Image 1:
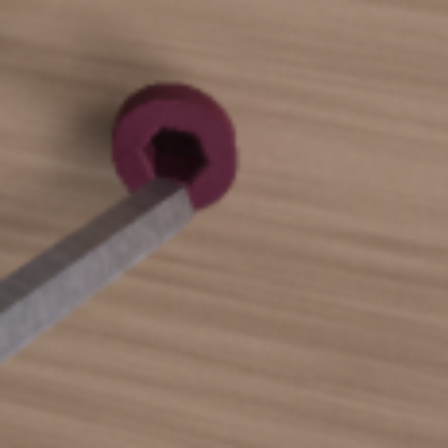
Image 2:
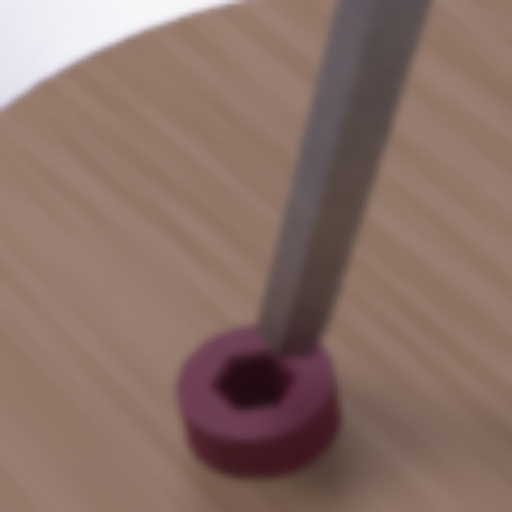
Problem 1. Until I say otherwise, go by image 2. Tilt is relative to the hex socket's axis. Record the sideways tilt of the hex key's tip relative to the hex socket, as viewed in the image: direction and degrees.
Left, 11°
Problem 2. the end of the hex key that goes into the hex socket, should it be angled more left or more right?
right
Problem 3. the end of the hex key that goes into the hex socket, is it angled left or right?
left
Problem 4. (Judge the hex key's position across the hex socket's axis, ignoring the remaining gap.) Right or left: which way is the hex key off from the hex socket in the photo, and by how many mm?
Right, 3.1 mm
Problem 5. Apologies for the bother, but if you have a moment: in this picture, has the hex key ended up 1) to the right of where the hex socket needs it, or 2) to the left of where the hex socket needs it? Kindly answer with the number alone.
1
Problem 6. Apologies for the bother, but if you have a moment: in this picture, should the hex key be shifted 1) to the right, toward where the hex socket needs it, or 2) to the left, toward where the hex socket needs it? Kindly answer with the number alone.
2
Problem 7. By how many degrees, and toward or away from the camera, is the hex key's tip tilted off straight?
22 degrees, away from the camera.
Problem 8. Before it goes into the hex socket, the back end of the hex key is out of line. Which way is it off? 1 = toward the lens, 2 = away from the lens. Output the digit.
1
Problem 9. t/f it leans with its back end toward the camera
true
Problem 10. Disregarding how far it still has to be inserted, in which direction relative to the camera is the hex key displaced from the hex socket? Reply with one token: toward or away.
away
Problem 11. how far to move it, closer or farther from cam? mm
closer, 1.6 mm
